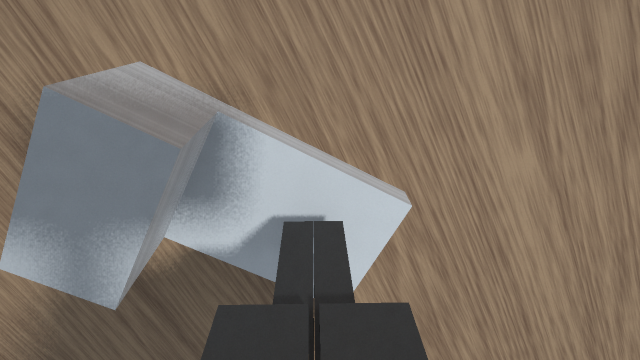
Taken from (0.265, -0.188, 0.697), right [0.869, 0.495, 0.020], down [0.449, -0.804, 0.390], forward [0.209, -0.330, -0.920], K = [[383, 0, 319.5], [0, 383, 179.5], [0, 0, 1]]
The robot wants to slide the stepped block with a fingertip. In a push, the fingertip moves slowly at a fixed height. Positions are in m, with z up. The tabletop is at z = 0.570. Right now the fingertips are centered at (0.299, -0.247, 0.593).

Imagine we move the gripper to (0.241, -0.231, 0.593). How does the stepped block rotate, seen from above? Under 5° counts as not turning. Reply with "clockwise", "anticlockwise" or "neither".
anticlockwise
